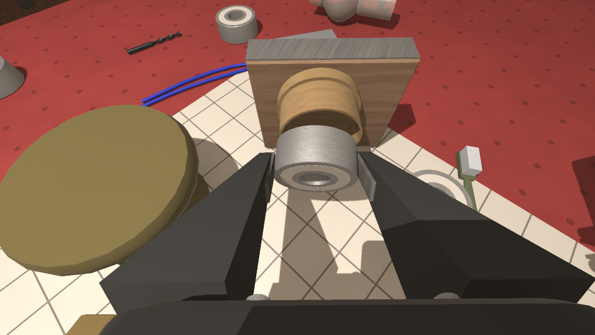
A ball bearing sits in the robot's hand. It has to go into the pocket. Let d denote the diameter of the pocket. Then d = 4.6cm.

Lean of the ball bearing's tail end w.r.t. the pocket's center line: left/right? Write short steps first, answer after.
Leading end at [315, 147]
10 mm back along its center line: [315, 163]
If it were straight, that would be at [316, 162]
The difference has a component of 1.4 px left
At about 1.81 px/mm, that's 1.4 / 1.81 = 0.8 mm
Its tail end leans asin(0.8 / 10) = 5° that way, so its leading end points right
Answer: left

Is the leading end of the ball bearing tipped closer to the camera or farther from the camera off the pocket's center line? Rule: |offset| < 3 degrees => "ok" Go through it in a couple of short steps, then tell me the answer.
If it were straight, the ball bearing would be seen about 56° from end-on
It's seen about 61° from end-on
Its tail end leans 61 - 56 = 5° farther from the camera, so its leading end points closer to the camera
Answer: closer

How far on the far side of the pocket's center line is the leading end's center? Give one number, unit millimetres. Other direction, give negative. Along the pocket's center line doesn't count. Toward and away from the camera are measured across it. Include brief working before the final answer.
Leading end at [315, 147], pocket at [320, 137]
Gap along the axis ≈ 7.3 mm
Pushed straight in, it lands at [315, 137]
Its miss has a component of 1.1 px closer to the camera
Scale that way ≈ 1.02 px/mm
Offset = 1.1 / 1.02 = 1.1 mm
Answer: -1.1
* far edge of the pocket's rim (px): [321, 158]
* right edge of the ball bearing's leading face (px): [356, 147]
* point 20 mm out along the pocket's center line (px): [322, 167]
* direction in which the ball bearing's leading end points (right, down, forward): [0.06, -0.92, 0.40]
